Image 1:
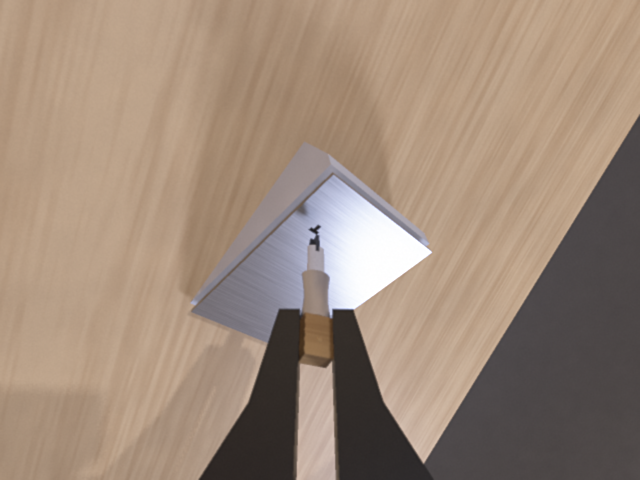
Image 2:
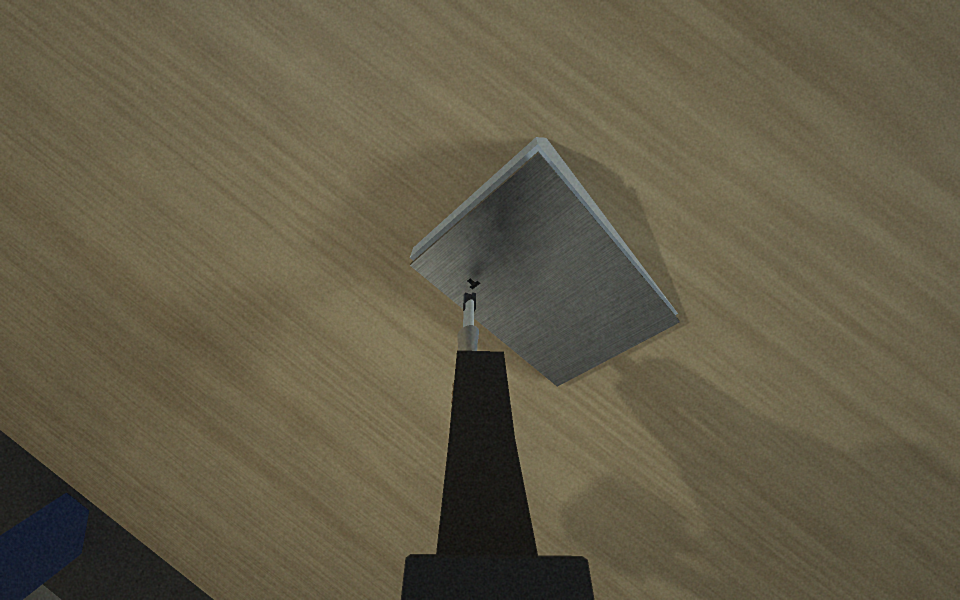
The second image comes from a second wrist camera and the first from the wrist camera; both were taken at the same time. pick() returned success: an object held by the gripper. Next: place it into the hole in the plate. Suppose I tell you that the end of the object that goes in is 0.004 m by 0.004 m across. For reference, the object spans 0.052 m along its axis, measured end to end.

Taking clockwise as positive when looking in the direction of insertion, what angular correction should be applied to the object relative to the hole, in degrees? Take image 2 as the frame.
22.7°
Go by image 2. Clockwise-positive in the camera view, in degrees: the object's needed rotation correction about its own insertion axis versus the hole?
22.7°
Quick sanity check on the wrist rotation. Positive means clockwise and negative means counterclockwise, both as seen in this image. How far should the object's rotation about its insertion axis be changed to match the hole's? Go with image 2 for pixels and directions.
22.7°
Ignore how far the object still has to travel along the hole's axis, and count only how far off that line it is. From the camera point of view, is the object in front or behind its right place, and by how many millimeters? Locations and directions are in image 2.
Behind, 1 mm
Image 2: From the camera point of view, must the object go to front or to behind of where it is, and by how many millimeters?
To front, 1 mm
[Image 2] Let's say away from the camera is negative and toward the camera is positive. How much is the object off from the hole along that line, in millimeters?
-1 mm
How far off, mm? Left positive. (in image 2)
1 mm
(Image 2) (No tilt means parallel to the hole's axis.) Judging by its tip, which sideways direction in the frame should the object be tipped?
Right
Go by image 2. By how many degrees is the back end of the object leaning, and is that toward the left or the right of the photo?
3.1°, toward the right.
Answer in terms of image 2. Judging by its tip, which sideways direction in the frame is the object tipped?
Left
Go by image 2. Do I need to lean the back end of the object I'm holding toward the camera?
Yes.
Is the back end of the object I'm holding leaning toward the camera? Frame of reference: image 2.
No.
